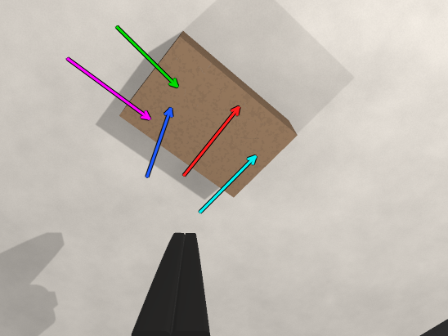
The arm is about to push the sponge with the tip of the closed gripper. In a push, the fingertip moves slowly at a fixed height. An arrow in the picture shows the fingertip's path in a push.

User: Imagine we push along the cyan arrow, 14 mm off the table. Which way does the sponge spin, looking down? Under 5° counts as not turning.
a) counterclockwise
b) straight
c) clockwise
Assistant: a
